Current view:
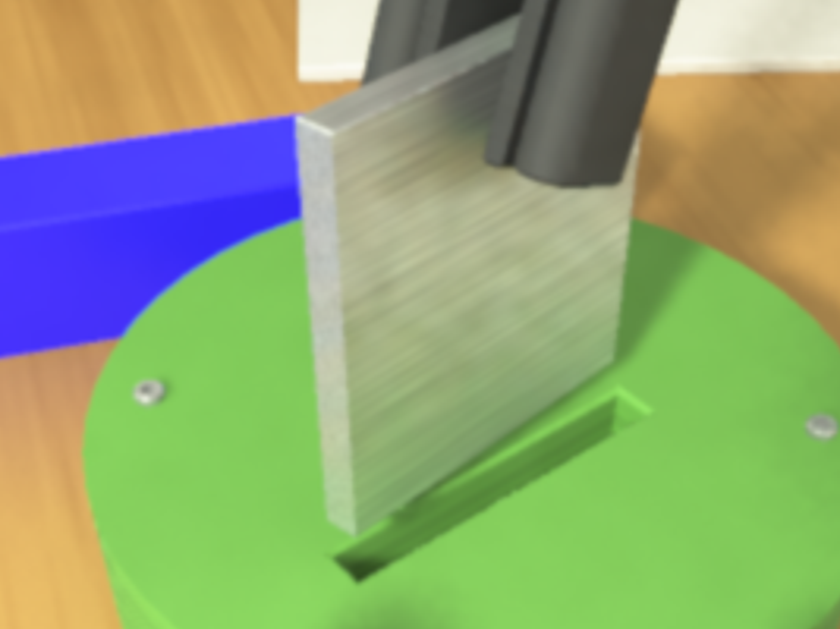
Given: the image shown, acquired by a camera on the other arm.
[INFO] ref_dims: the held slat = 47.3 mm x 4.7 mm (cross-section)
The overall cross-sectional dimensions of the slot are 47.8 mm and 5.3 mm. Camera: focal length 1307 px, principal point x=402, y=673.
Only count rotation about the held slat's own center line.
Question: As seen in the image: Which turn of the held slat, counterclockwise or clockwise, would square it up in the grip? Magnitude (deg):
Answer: 10° counterclockwise
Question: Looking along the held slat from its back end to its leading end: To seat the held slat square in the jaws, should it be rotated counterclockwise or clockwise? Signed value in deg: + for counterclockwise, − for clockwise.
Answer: 10
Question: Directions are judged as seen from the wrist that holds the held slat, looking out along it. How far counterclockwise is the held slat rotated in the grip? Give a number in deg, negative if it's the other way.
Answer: -10
